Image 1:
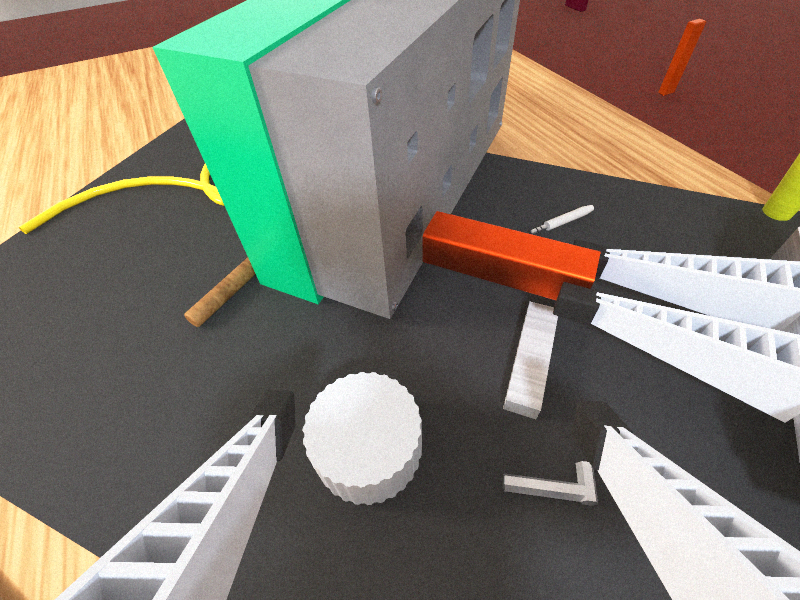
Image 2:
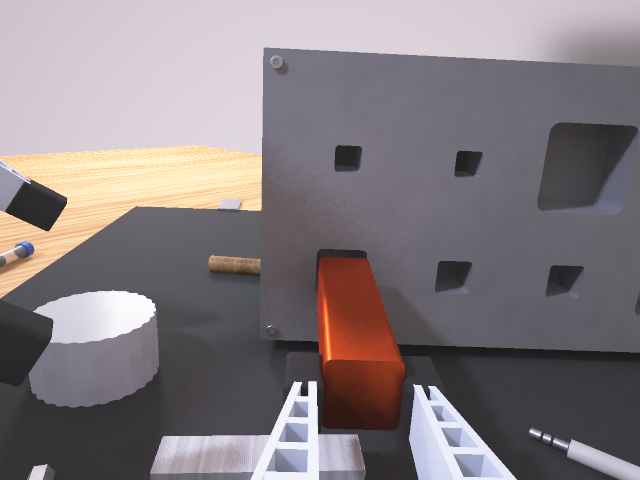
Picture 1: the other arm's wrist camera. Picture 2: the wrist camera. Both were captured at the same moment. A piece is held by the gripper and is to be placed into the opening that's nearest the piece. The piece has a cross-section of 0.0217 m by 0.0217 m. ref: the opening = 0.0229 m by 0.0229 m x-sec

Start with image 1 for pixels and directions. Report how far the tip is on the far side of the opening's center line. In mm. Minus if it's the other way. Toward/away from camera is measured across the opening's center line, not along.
0.4

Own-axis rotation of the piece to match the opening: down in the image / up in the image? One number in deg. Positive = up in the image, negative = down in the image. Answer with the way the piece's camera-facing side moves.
0
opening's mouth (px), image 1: [414, 232]
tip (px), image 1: [430, 236]
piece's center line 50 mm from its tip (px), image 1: [520, 260]
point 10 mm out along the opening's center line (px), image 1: [431, 237]
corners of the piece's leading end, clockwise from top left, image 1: [437, 209], [436, 238], [422, 263], [422, 234]
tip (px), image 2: [342, 281]
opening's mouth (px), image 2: [341, 273]
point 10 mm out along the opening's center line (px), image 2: [342, 281]
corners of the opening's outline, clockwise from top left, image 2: [317, 248], [367, 250], [364, 297], [314, 295]
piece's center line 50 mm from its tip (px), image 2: [352, 334]
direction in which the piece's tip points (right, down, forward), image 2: [-0.02, -0.29, 0.96]
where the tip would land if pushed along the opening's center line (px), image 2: [341, 273]
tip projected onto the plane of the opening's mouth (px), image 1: [414, 232]

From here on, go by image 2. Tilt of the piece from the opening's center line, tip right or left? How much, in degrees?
0°

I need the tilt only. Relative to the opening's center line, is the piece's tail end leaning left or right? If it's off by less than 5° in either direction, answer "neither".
neither
